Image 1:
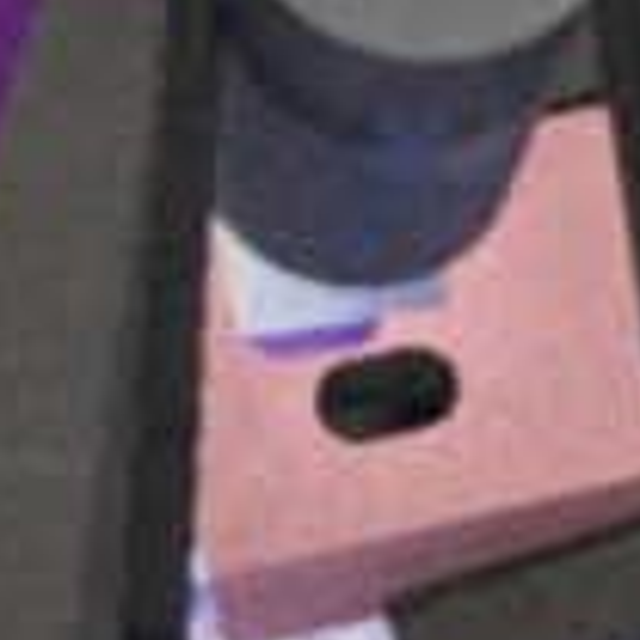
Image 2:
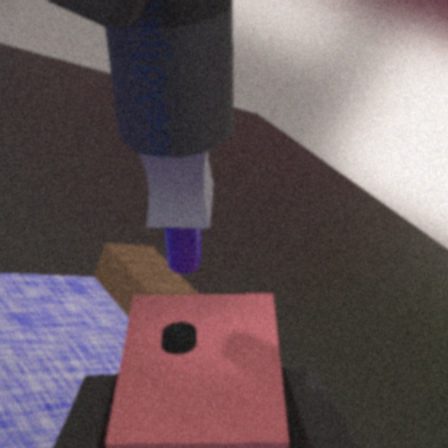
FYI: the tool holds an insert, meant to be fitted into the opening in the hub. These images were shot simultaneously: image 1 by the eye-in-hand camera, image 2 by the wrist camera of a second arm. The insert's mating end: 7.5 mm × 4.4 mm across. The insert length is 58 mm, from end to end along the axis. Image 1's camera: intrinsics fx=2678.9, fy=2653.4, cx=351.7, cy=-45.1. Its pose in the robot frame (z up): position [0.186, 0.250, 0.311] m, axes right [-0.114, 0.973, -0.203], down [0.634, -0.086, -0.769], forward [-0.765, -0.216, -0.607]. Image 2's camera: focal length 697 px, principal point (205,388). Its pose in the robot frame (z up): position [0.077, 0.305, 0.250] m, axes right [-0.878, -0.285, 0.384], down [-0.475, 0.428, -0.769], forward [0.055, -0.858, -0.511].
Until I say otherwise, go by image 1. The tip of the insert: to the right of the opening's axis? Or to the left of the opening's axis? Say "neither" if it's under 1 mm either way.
left
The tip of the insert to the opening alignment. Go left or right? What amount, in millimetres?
right, 3.9 mm
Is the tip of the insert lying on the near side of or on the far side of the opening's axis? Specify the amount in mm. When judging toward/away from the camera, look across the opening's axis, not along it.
far side, 0.4 mm
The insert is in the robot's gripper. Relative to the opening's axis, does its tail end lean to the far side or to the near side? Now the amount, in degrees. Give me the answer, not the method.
far side, 1 deg
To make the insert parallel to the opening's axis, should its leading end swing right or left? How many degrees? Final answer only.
right, 8 deg
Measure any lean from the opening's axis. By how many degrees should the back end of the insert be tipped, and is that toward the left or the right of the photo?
8°, toward the left.
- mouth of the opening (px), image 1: (387,393)
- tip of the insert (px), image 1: (311,317)
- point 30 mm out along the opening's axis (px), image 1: (386,164)
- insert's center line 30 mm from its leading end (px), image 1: (390,34)
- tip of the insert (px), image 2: (184,257)
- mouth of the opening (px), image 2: (179,337)
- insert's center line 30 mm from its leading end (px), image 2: (169,26)
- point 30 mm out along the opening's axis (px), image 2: (165,125)
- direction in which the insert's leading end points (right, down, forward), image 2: [0.03, 0.68, 0.73]
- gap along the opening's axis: 10.8 mm
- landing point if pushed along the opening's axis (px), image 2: (188,323)
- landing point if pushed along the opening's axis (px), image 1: (316,389)
